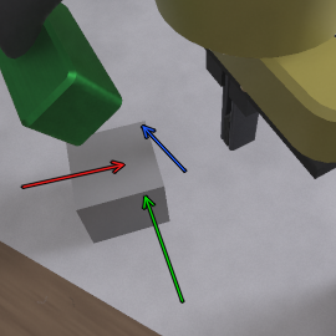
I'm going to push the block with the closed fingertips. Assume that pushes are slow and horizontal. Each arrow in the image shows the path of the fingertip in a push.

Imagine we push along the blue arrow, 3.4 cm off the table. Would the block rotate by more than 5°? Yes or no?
Yes
